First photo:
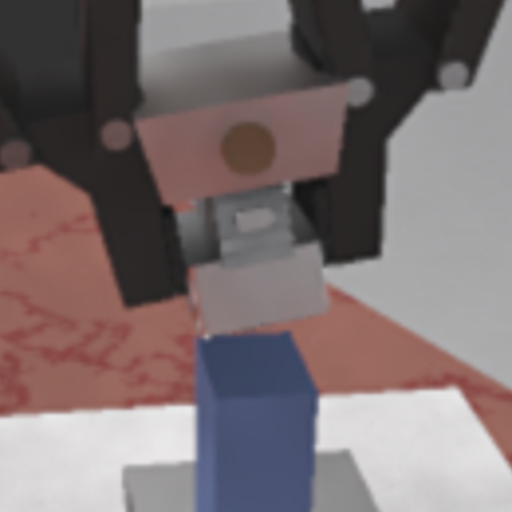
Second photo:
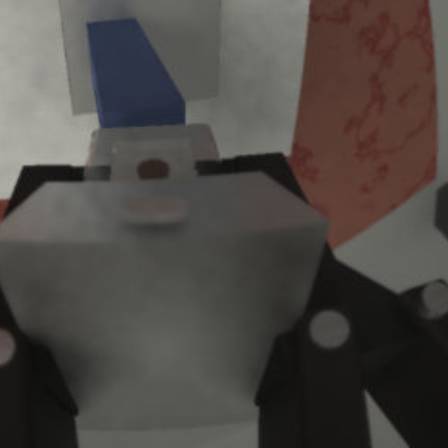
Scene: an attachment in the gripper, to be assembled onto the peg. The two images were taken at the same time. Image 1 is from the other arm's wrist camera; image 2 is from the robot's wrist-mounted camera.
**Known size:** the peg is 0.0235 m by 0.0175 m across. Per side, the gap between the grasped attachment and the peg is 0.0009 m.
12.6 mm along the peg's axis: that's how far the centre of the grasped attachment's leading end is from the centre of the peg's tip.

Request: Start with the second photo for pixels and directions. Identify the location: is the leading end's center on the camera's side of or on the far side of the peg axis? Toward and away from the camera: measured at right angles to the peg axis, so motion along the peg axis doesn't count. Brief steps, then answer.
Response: The second photo: leading end at x=154, y=187, peg at x=147, y=154
The first photo: leading end at x=250, y=295, peg at x=255, y=363
Let g be the gap along the axis, d the offset away from the second photo's camera, and s the offset to the right in the second photo
s ≈ -0.8 mm
In the second photo it looks 6.6 mm out along the axis: 0.6 g + 0.8 d + 0.01 s = 6.6
In the first photo it looks 11.5 mm out along the axis: 0.89 g - 0.42 d + 0.19 s = 11.5
Solving: g = 12.5 mm, d = -1.2 mm
Final answer: Camera's side

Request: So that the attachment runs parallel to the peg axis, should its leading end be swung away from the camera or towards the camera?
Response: Towards

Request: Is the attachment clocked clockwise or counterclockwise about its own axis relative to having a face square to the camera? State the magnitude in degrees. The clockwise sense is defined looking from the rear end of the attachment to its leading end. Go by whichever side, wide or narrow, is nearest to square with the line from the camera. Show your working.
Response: Across its leading end, its midline runs from x=98, y=189 to x=209, y=183
Square to the camera, that would run from x=98, y=189 to x=209, y=183
So it's rolled about 0°
Final answer: 0 degrees

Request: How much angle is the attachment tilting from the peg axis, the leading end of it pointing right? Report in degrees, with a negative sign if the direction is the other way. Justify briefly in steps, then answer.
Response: Leading end at x=154, y=187
30 mm back along its center line: x=161, y=313
If it were straight, that would be at x=197, y=315
The difference has a component of 33.2 px left
At about 7.19 px/mm, that's 33.2 / 7.19 = 4.6 mm
Its rear end leans asin(4.6 / 30) = 9° that way, so its leading end points right
Final answer: 9

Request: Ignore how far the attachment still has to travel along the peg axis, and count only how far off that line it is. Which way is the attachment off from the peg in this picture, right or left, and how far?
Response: Left, 0.8 mm
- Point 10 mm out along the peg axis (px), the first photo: x=257, y=311
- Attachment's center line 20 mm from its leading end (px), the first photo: x=234, y=183
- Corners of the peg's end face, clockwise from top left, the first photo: x=195, y=336, x=290, y=331, x=319, y=393, x=215, y=399
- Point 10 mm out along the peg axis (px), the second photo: x=156, y=182
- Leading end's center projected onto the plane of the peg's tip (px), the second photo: x=142, y=151
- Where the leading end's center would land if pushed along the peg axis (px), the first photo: x=248, y=361
